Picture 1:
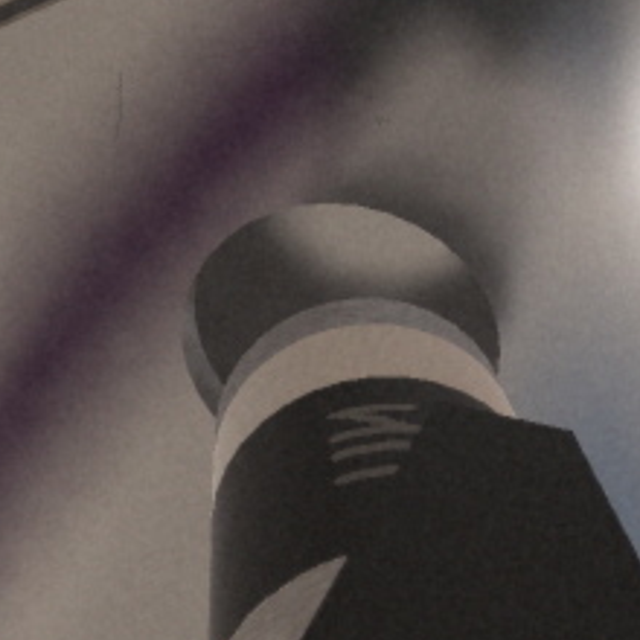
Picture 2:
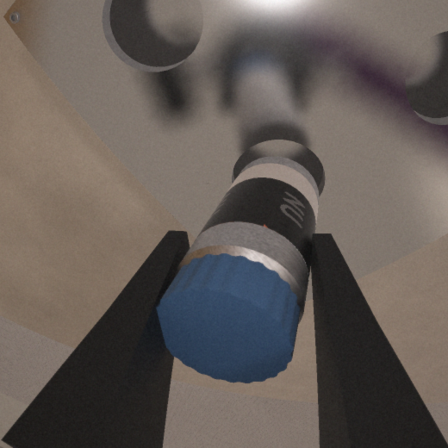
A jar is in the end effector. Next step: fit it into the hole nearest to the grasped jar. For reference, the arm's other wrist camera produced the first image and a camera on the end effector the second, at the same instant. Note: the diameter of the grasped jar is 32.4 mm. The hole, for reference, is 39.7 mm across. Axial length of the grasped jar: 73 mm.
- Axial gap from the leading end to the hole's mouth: 0.0157 m
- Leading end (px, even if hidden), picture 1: [360, 426]
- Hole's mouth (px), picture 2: [278, 181]
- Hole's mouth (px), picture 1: [338, 351]
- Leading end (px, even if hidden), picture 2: [276, 194]
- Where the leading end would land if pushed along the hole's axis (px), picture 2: [276, 172]
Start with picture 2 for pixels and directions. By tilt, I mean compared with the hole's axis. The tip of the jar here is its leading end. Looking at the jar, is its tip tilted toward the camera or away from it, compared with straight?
away
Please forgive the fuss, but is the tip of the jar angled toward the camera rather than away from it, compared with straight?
No
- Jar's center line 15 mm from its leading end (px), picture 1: [374, 494]
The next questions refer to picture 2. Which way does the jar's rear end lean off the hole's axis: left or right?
Left
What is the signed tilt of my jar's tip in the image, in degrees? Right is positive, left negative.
9°
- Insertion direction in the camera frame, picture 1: [0.02, -0.46, 0.89]
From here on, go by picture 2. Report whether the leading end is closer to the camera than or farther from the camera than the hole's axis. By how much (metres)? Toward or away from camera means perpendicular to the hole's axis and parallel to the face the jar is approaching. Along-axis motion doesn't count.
Closer, 0.0045 m
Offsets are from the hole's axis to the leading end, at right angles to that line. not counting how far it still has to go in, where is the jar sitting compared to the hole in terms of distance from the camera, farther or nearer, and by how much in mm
nearer, 4.5 mm
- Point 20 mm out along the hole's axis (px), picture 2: [278, 210]
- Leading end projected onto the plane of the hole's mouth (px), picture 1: [375, 354]
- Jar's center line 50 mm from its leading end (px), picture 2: [245, 276]
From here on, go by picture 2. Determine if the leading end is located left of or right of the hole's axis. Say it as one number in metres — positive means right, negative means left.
-0.0007
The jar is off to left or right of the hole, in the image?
Left
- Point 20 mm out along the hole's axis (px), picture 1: [315, 445]
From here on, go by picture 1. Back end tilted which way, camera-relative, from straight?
Toward the camera.
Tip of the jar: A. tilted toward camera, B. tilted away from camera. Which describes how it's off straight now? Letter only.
B
